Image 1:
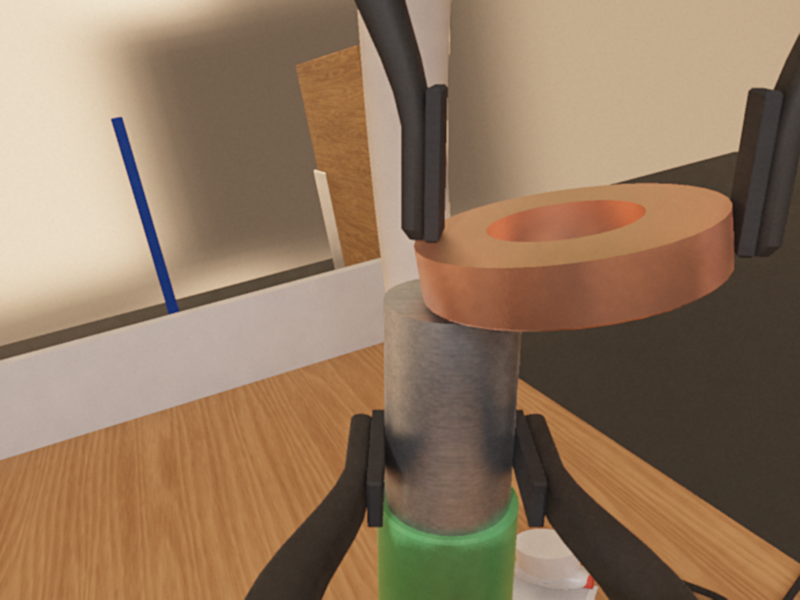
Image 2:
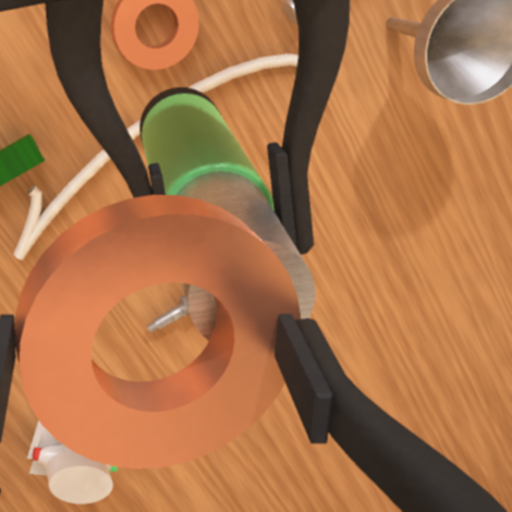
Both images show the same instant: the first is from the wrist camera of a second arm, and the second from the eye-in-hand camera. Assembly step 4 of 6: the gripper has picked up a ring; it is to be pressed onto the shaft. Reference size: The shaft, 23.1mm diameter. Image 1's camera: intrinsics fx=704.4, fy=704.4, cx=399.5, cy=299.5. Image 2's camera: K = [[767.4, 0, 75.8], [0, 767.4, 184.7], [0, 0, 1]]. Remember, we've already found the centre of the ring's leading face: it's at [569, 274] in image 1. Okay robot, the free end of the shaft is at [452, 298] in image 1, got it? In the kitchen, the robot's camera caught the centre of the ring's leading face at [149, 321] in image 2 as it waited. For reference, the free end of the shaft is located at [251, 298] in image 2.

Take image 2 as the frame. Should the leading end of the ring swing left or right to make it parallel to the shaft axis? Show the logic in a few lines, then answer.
Leading end at [149, 321]
10 mm back along its center line: [165, 351]
If it were straight, that would be at [154, 352]
The difference has a component of 10.5 px right
At about 6.03 px/mm, that's 10.5 / 6.03 = 1.7 mm
Its back end leans asin(1.7 / 10) = 10° that way, so its leading end points left
=> Right
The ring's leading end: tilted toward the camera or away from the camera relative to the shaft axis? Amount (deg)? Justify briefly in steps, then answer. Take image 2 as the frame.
If it were straight, the ring would be seen about 30° from end-on
It's seen about 33° from end-on
Its back end leans 33 - 30 = 3° away from the camera, so its leading end points toward the camera
=> Toward, 3°
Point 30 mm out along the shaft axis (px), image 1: [458, 112]
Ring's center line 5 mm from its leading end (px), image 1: [566, 244]
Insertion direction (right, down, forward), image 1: [0.00, 0.94, 0.35]
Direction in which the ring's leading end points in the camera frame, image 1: [0.18, 0.94, 0.30]
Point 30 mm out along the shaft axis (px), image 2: [291, 395]
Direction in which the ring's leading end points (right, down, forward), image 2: [-0.16, -0.33, 0.93]
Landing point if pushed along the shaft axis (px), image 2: [148, 309]
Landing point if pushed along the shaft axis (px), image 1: [567, 300]
